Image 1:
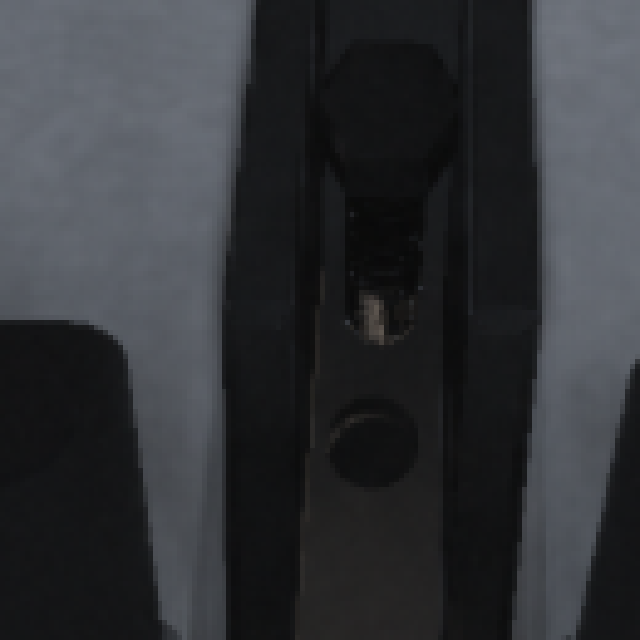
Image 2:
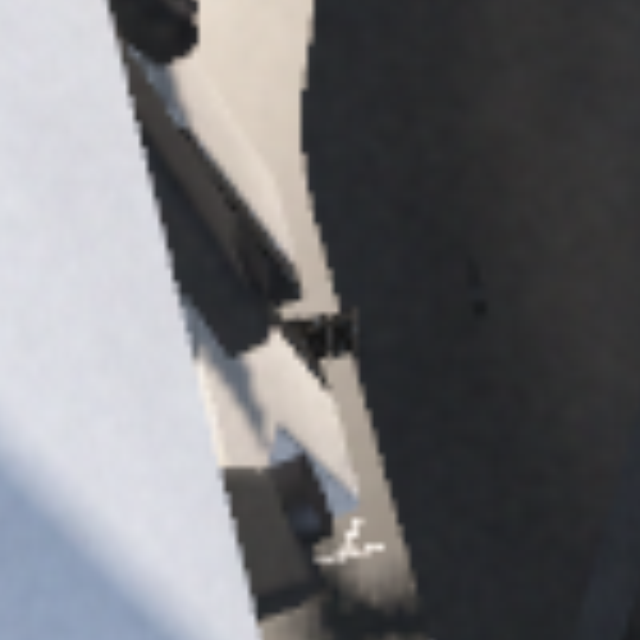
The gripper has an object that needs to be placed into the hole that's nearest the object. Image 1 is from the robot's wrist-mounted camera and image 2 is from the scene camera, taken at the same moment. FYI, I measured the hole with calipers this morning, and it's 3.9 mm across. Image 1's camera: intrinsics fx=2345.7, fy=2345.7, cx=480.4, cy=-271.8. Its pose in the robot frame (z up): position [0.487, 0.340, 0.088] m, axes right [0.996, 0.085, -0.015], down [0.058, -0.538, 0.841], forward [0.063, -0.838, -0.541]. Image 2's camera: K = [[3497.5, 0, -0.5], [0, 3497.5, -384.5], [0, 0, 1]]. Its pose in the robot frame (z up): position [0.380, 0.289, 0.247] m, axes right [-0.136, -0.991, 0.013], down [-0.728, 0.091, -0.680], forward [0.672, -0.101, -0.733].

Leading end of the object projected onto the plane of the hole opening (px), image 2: (469, 315)
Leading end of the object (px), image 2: (357, 331)

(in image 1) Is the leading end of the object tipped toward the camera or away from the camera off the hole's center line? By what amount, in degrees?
Toward, 2°

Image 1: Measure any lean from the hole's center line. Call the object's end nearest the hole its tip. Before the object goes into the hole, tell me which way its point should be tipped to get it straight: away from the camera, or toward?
Away
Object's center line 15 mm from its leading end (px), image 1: (387, 153)
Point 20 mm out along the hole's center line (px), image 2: (159, 335)
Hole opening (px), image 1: (372, 442)
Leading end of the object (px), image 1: (381, 309)
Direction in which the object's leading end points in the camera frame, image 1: [-0.05, 0.57, 0.82]
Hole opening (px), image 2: (476, 289)
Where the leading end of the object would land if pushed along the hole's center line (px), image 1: (379, 366)

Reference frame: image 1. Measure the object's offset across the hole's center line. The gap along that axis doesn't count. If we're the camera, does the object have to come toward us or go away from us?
toward us

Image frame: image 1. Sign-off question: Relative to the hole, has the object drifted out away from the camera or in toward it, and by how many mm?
Out away from the camera, 3 mm
